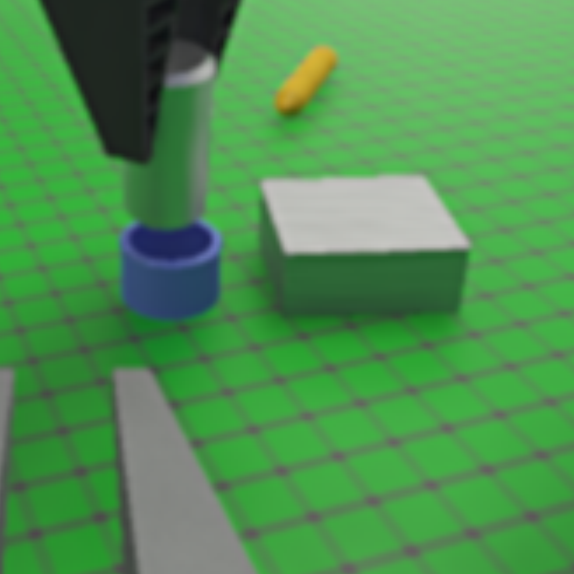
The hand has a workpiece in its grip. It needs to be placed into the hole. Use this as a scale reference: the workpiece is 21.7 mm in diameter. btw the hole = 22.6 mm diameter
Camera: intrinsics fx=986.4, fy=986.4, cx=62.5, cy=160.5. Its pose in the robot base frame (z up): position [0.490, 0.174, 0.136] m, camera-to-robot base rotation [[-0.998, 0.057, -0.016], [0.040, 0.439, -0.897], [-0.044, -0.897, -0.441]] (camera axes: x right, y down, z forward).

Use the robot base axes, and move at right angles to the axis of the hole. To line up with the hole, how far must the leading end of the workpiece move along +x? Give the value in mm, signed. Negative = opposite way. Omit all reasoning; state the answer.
-1.4

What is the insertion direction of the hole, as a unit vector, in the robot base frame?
[0.00, 0.00, -1.00]

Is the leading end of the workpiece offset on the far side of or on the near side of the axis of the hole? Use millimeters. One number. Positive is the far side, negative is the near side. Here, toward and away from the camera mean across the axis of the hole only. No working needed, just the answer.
1.4

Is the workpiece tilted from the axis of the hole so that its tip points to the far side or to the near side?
Far side

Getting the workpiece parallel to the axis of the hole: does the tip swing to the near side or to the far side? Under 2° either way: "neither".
Near side

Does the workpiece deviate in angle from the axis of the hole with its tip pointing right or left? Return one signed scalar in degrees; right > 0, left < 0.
-2

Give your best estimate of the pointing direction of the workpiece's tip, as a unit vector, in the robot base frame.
[0.01, -0.13, -0.99]
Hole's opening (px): (170, 238)
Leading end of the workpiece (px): (164, 209)
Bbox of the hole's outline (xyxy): [127, 217, 213, 261]
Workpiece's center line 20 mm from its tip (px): (166, 144)
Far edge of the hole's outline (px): (170, 217)
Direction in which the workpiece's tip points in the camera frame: [0.03, 0.83, 0.55]
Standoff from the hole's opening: 8.0 mm
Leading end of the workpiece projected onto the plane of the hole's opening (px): (164, 235)
